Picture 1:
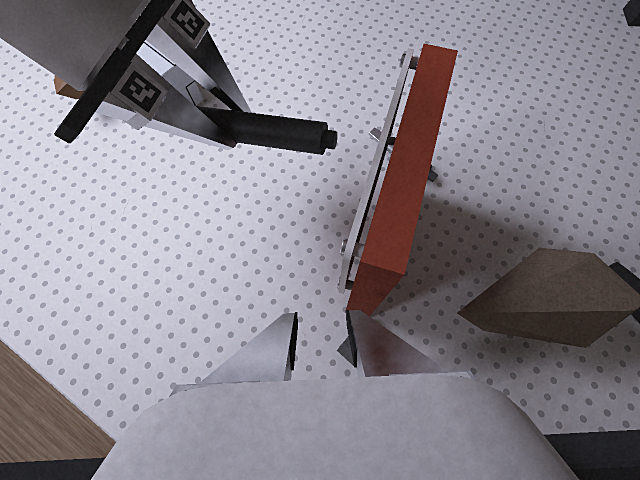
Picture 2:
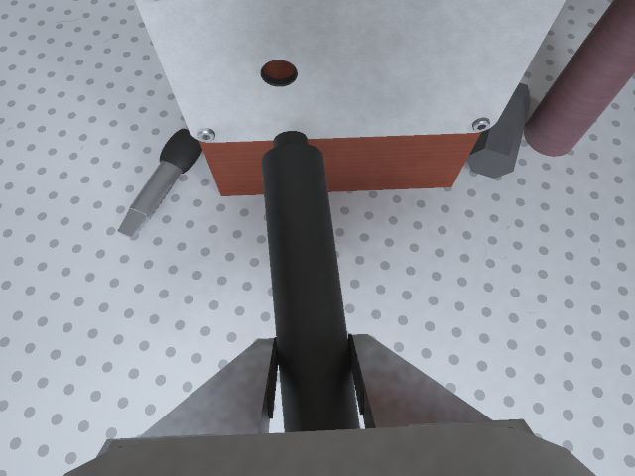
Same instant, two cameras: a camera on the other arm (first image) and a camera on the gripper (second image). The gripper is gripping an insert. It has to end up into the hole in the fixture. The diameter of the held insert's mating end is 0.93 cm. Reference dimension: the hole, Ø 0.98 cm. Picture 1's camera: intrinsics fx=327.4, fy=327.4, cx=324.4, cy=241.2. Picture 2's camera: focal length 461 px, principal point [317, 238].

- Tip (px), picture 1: [335, 140]
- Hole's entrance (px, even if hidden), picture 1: [380, 147]
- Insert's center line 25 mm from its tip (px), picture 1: [289, 134]
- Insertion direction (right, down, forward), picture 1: [0.95, 0.28, -0.12]
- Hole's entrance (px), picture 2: [279, 73]
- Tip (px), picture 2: [290, 139]
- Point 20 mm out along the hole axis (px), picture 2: [279, 131]
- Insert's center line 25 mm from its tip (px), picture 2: [299, 227]
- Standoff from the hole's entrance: 23.1 mm
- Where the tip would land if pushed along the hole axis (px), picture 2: [288, 72]
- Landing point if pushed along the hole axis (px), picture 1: [379, 151]
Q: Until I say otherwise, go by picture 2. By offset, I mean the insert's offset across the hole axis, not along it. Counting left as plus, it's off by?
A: -2.7 mm
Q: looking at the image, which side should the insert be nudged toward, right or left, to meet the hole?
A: left
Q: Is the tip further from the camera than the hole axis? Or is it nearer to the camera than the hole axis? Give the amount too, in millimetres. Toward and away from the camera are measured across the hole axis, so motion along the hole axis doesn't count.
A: Nearer, 0.4 mm
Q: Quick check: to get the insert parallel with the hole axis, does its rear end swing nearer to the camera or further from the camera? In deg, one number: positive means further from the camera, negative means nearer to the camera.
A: -4
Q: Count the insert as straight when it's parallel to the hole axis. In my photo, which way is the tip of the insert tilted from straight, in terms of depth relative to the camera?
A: Toward the camera
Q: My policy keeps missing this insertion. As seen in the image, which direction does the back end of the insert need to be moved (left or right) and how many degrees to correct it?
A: Left, 4 degrees
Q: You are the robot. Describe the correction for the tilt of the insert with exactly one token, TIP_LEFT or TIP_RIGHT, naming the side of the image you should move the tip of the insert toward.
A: TIP_RIGHT
